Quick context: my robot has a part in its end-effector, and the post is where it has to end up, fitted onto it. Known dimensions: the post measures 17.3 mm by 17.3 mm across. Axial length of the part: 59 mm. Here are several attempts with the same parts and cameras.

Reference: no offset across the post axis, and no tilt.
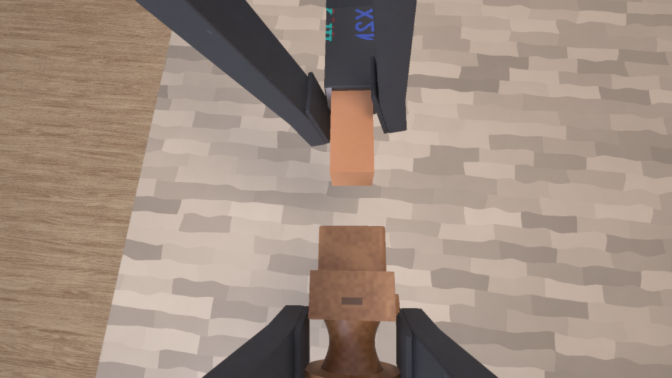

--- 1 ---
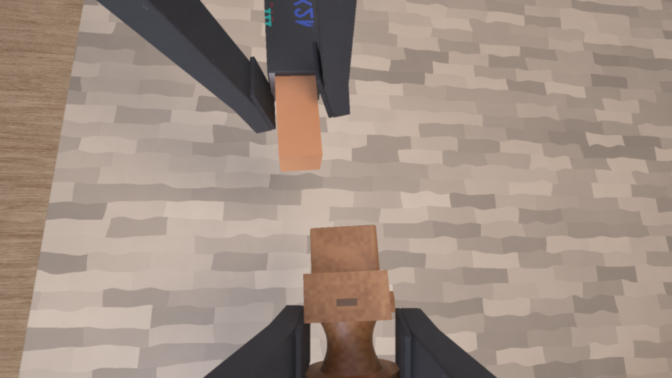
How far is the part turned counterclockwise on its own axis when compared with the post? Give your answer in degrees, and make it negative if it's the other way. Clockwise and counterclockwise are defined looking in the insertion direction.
+9
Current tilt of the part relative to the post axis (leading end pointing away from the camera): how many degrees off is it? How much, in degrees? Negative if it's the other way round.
0
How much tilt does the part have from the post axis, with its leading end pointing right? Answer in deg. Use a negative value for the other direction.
+3
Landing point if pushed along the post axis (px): (336,159)
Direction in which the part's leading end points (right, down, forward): [-0.04, -0.96, 0.28]

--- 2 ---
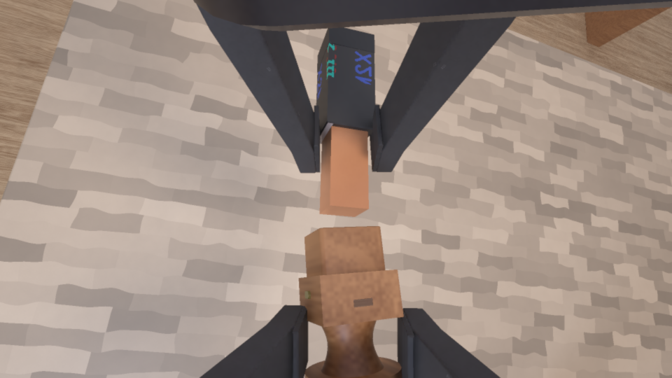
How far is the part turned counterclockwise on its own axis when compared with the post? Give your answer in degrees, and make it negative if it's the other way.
-2
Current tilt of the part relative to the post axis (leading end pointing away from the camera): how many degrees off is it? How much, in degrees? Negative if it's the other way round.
-2
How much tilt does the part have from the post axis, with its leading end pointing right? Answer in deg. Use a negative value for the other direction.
-6
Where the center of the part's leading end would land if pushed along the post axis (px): (340,202)
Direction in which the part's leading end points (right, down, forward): [-0.08, -0.96, 0.26]

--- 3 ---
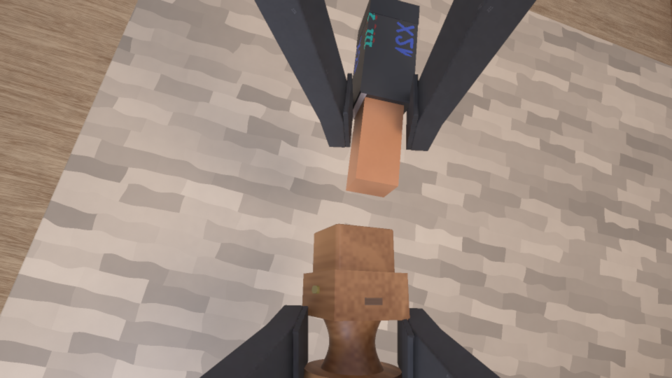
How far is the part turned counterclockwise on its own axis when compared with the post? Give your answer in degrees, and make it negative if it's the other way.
-13
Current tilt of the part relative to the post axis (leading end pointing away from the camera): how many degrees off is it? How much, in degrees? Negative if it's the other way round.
-1
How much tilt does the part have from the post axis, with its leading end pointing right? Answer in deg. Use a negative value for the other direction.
-6
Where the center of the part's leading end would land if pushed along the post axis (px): (357,185)
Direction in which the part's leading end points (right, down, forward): [0.02, -0.95, 0.30]

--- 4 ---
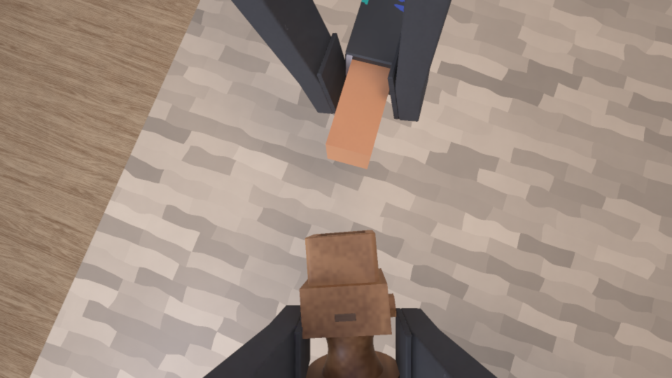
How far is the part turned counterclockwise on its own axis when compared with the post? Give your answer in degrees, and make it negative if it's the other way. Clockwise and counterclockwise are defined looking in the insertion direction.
+3
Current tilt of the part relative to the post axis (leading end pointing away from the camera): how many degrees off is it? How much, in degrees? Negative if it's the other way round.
-7
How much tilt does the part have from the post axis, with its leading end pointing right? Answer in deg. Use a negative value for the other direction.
-21
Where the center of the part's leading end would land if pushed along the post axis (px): (362,159)
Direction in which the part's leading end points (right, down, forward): [-0.08, -0.99, 0.09]

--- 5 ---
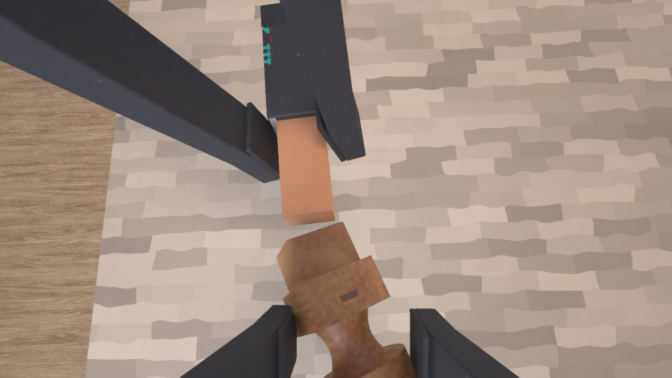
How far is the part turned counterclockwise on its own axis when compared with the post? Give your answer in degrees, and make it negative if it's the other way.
-23
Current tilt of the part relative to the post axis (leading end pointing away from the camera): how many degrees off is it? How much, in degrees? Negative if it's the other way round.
+2
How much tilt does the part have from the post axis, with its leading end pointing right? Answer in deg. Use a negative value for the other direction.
-17
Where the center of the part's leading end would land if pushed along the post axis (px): (307,226)
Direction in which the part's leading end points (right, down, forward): [-0.40, -0.87, 0.30]

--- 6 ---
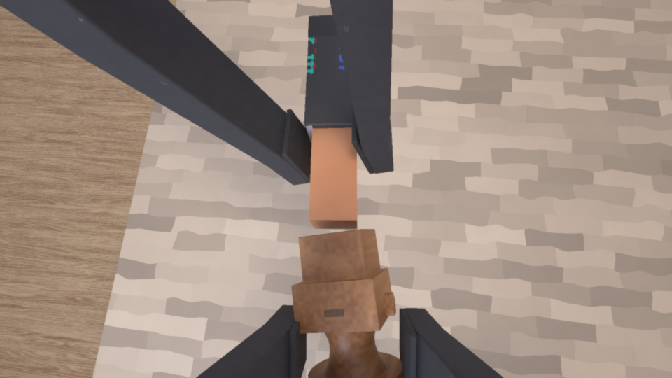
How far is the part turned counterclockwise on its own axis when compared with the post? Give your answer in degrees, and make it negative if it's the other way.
+15
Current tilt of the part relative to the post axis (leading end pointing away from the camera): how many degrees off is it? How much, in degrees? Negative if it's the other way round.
-8
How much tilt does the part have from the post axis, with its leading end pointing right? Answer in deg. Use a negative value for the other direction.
-8
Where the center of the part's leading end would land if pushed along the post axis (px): (338,224)
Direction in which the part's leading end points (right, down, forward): [-0.12, -0.98, 0.16]
